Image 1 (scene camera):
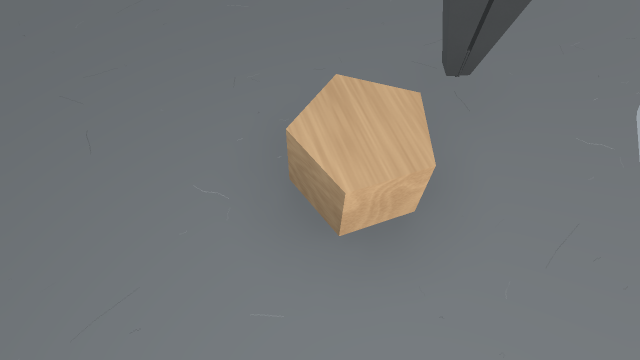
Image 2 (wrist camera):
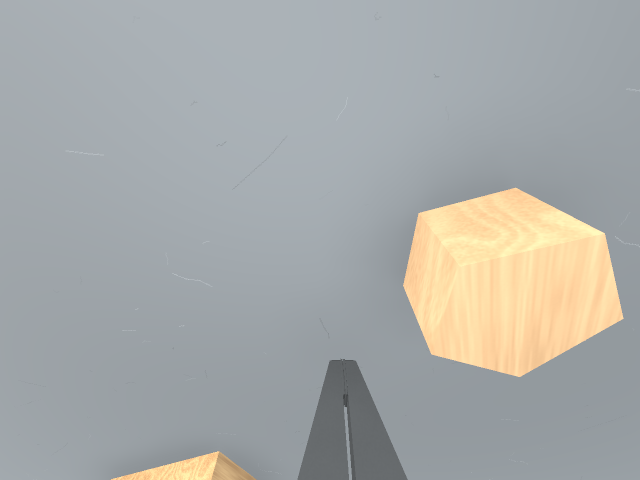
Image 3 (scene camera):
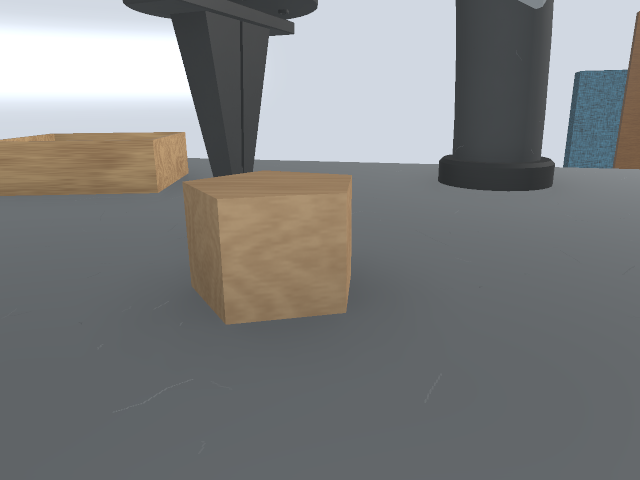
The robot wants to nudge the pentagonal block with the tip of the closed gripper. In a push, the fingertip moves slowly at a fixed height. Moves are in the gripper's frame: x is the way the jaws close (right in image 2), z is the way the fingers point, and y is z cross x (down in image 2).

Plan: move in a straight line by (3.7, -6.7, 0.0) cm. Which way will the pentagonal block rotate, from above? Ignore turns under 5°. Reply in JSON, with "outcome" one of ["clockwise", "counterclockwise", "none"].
{"outcome": "clockwise"}

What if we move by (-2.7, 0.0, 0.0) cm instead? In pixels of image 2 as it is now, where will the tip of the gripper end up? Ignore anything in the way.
(285, 364)
